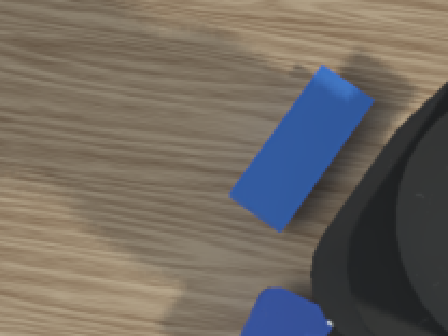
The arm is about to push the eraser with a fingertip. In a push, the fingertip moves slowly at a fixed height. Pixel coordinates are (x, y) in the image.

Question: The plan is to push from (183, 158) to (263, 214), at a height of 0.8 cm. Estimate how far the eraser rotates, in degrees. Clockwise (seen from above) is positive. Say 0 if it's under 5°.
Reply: -37
